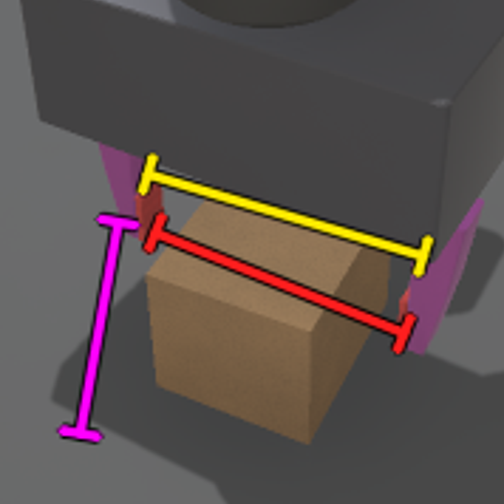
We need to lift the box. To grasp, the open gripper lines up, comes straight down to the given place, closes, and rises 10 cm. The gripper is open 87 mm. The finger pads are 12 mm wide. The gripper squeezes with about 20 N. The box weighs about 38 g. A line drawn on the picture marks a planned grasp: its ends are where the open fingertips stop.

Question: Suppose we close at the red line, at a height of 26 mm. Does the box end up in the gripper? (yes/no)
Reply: yes
